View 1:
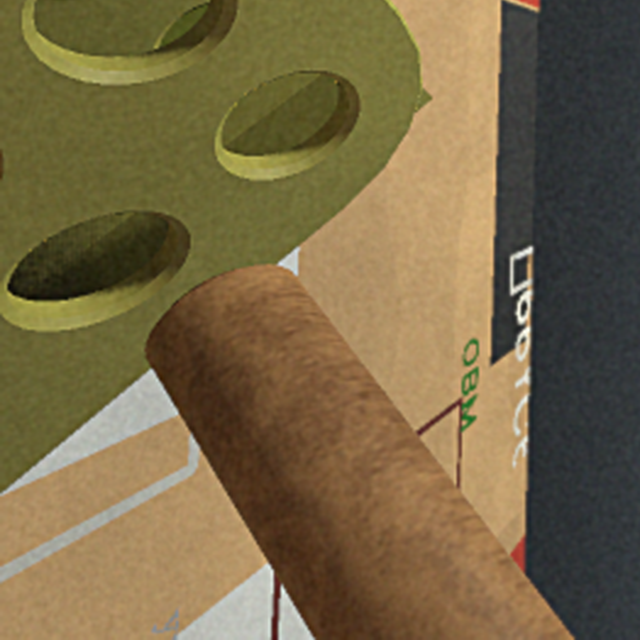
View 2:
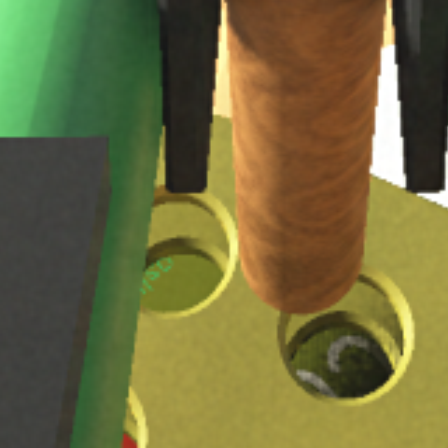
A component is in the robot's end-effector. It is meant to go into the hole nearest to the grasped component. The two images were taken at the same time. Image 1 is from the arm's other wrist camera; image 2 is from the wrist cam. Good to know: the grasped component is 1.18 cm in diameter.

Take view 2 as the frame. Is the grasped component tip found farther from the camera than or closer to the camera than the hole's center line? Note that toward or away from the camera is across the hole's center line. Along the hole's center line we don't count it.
farther

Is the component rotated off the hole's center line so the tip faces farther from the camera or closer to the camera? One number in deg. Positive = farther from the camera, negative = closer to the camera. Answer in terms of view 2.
-0.8
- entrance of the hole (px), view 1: (101, 270)
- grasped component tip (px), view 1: (220, 307)
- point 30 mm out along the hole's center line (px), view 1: (248, 521)
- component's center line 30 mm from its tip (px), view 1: (401, 572)
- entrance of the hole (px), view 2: (345, 331)
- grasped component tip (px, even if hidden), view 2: (301, 254)
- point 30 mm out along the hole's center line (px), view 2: (353, 214)
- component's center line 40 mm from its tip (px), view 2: (304, 56)
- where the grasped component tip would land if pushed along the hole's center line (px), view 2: (301, 295)
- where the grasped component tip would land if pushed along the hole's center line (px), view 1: (169, 231)
